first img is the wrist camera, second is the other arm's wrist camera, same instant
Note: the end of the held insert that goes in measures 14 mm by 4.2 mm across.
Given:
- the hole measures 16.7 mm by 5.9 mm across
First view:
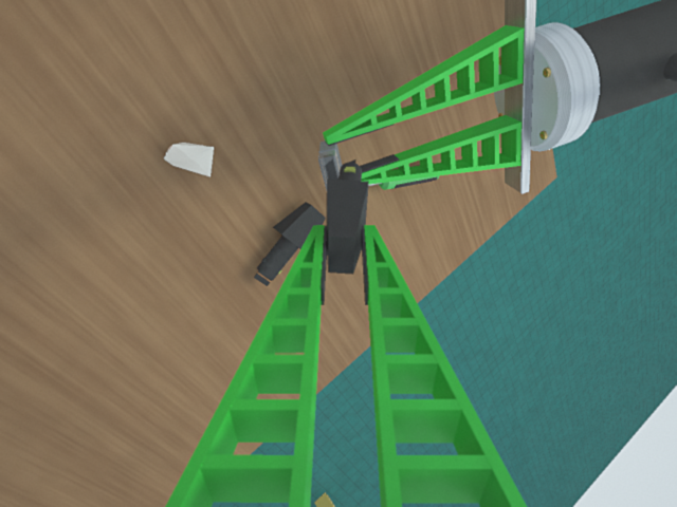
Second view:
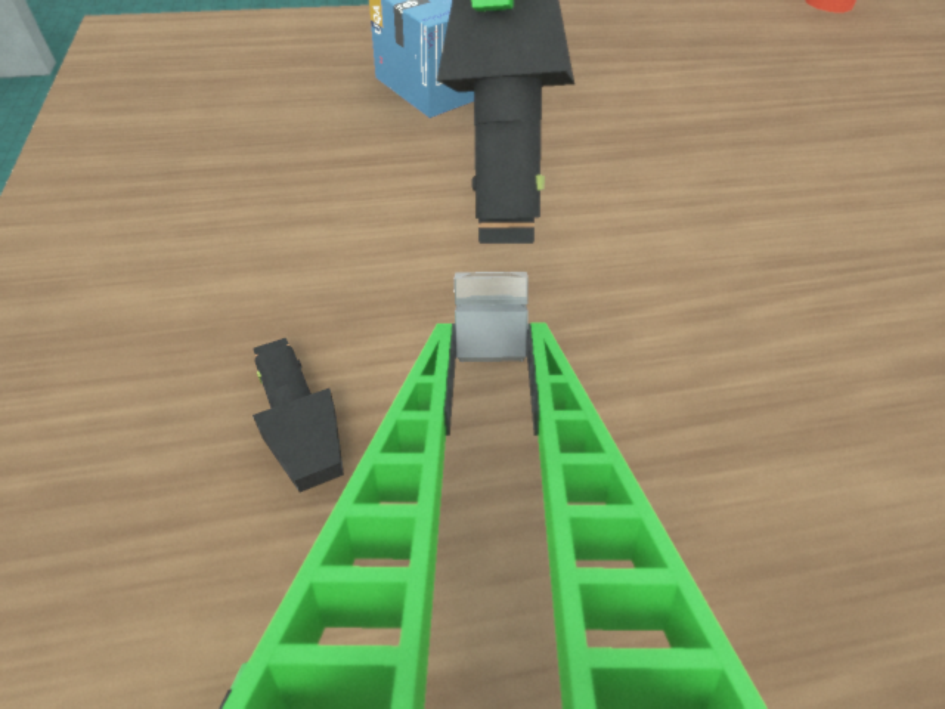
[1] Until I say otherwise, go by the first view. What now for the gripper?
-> Swing the held insert's rear end 4 deg right, pivoting on its tip. Twist it 14 deg counterclockwise, as seen from its rear end. Shift the held insert 10 mm left and 7 mm away from the camera. Then guide it straight in.

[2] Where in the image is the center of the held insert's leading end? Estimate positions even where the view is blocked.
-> (351, 171)

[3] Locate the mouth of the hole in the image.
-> (331, 174)

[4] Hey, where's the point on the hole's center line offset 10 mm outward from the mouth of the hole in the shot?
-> (330, 183)

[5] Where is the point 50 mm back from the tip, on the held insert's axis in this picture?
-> (344, 229)

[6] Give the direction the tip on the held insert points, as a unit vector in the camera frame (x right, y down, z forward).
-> [0.07, -0.60, 0.79]

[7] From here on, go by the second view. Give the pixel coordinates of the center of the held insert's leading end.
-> (508, 243)

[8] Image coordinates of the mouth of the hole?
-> (491, 274)

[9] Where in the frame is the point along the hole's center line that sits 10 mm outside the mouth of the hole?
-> (490, 237)

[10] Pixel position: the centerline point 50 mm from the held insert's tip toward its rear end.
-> (507, 22)

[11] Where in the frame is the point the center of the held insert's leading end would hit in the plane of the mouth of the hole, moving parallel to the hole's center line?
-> (507, 282)

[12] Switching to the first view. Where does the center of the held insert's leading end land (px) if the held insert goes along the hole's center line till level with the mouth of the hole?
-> (350, 162)
